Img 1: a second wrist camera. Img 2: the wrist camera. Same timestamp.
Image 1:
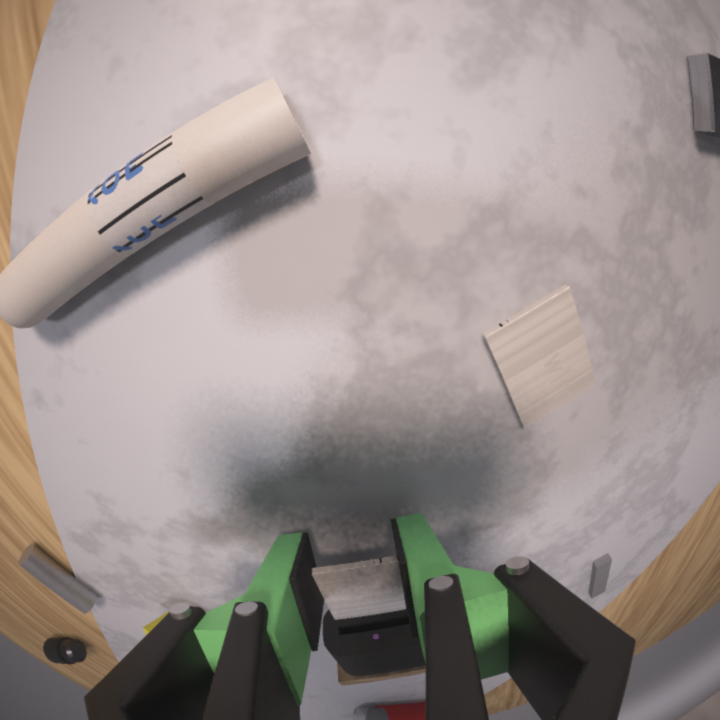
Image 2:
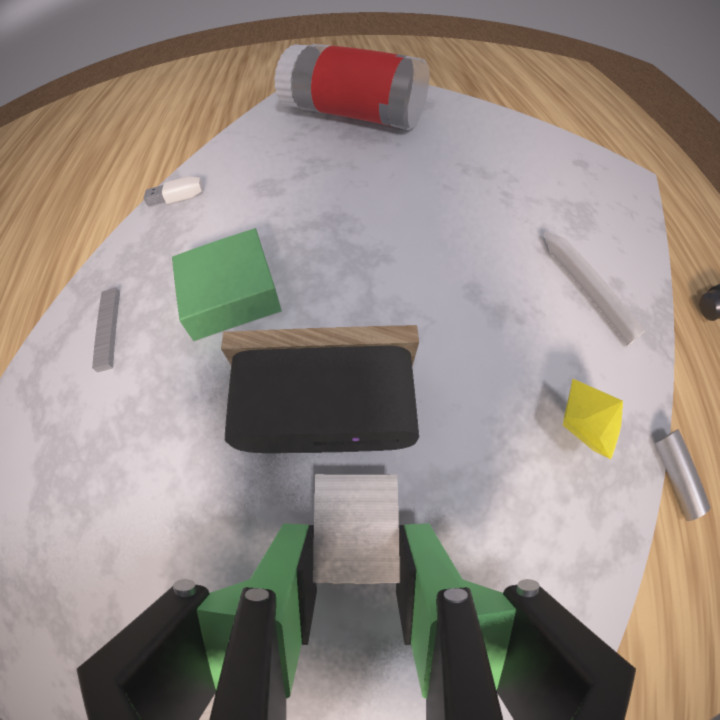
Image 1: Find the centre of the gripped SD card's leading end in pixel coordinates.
(370, 612)
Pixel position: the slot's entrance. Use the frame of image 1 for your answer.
(374, 625)
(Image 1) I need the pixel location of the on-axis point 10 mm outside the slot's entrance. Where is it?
(369, 614)
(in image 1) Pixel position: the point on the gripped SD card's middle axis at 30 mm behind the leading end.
(355, 568)
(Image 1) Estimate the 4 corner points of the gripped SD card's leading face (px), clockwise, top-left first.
(334, 614), (405, 603), (406, 609), (334, 619)
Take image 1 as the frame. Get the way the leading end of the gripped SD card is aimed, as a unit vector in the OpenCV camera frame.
[0.16, 0.88, 0.46]
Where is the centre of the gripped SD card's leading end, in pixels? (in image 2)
(356, 474)
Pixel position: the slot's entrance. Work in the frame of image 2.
(355, 442)
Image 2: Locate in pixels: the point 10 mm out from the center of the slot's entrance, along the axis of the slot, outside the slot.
(356, 475)
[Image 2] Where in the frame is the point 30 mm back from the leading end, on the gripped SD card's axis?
(356, 576)
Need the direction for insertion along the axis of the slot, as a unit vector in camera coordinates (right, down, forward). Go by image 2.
[-0.04, -0.89, 0.45]
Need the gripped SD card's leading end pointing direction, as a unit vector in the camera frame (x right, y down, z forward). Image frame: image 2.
[0.00, -0.89, 0.46]
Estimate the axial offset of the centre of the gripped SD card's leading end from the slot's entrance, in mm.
9.7 mm
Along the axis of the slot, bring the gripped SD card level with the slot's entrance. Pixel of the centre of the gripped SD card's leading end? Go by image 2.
(355, 443)
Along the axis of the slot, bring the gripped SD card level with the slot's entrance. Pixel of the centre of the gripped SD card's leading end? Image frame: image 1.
(374, 623)
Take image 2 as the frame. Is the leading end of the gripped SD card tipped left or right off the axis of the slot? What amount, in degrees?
right, 2.0 degrees
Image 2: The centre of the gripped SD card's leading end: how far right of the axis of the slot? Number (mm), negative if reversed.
-0.2
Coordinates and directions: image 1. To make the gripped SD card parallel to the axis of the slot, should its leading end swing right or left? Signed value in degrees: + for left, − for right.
-1.9
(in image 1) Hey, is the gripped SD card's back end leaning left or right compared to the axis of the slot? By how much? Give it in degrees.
right, 1.9 degrees
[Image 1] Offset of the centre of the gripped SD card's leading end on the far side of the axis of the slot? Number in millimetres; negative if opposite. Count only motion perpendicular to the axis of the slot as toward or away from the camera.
0.8
